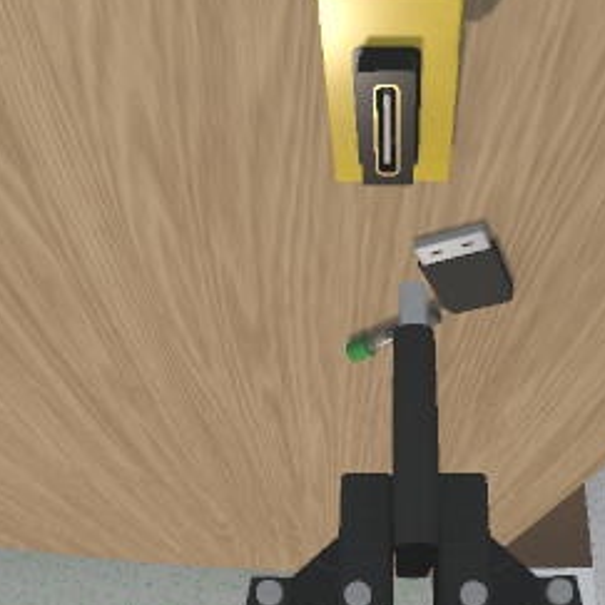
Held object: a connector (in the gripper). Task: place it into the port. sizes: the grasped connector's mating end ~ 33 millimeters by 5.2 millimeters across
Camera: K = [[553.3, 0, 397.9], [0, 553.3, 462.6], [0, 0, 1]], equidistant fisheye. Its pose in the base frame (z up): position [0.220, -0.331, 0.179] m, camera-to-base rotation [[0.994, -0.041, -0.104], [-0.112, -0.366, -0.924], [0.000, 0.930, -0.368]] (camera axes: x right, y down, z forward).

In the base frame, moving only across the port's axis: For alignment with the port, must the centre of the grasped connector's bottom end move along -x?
Yes

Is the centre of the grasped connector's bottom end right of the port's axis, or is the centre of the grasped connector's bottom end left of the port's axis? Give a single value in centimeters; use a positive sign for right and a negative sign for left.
+0.63

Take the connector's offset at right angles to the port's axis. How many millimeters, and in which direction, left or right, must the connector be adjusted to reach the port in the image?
6.3 mm, left
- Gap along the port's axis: 7.63 cm

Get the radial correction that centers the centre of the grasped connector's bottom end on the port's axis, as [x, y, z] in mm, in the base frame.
[-6.3, 0.4, 0.0]

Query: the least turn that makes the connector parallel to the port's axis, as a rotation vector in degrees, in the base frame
[0, 0, 0]
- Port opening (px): (387, 132)
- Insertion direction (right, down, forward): [0.00, -0.93, 0.37]
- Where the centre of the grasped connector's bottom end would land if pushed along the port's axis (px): (407, 131)

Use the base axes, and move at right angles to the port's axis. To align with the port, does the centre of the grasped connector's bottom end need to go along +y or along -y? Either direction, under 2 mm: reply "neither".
neither
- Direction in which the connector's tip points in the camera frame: [0.00, -0.93, 0.37]
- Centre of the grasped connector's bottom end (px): (411, 328)
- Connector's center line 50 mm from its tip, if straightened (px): (414, 555)

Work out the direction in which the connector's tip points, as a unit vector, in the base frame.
[0.00, 0.00, -1.00]
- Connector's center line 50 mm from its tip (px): (414, 555)
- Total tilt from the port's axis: 0°
